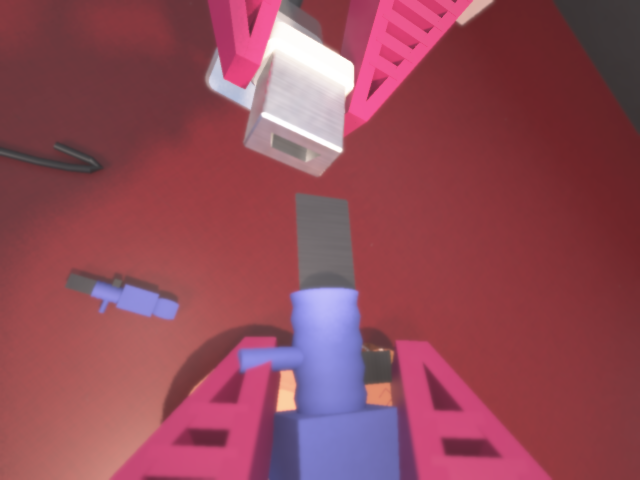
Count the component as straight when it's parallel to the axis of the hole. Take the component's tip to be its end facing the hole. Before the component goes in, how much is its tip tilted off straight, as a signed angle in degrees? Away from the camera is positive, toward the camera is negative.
-11°
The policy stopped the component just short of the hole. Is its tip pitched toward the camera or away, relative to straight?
Its tip is pitched toward the camera.
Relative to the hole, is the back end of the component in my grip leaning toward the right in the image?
Yes
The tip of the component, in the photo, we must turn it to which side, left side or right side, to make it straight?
right
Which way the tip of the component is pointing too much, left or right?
It points too much to the left.
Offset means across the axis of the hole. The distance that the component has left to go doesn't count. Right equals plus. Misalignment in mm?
5.4 mm
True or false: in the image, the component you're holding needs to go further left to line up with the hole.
True
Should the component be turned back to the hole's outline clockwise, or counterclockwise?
clockwise
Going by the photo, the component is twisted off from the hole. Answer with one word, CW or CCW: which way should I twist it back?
CW
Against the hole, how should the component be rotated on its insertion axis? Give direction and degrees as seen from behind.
Clockwise 5°
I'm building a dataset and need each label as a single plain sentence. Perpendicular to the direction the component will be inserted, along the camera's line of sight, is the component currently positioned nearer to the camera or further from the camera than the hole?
It is positioned further from the camera.
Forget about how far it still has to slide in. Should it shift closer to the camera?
Yes
